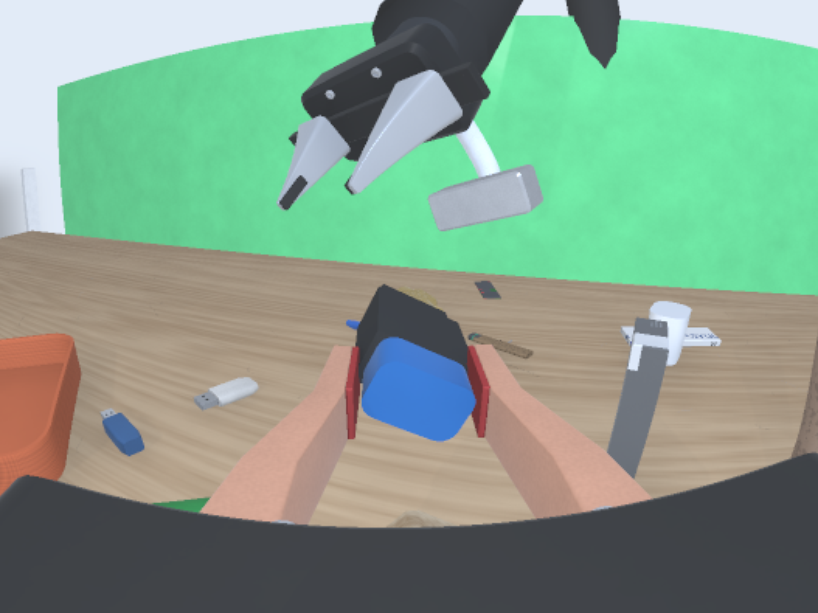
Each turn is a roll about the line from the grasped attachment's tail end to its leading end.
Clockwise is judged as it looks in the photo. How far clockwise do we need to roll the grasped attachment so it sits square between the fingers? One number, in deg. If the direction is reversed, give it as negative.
-26
